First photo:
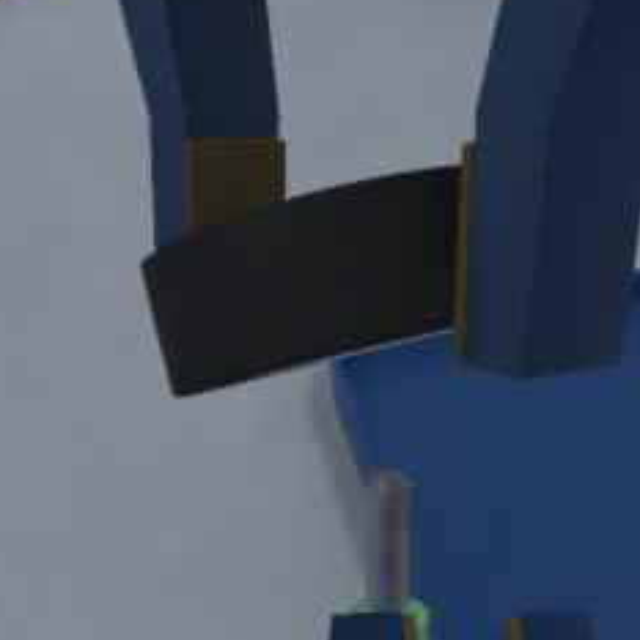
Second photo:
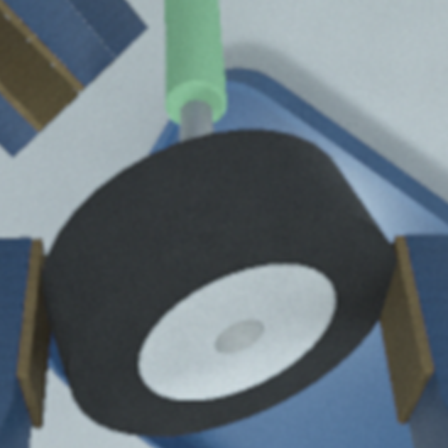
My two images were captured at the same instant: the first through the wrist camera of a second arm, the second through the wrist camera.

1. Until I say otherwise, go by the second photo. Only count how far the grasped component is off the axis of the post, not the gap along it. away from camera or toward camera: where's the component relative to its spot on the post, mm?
toward camera, 4 mm
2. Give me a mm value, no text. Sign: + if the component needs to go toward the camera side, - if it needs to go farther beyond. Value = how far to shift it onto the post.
-4
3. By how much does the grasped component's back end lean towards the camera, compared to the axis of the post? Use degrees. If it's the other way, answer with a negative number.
1.5
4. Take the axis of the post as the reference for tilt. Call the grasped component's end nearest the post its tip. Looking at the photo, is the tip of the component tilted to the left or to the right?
To the left.
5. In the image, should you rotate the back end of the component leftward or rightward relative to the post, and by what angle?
Leftward, 18.7°
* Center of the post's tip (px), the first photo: [388, 474]
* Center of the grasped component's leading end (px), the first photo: [371, 349]
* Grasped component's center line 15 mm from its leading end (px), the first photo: [344, 240]
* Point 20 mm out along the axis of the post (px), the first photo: [389, 333]
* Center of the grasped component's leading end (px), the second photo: [198, 253]
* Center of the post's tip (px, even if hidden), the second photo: [198, 185]
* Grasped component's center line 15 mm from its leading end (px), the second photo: [232, 322]
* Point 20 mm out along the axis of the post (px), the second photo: [202, 273]
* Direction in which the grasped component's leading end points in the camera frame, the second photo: [-0.34, -0.71, 0.62]
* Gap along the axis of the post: 18 mm
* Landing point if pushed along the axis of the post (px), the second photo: [195, 172]
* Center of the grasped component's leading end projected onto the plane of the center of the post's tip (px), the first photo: [371, 480]
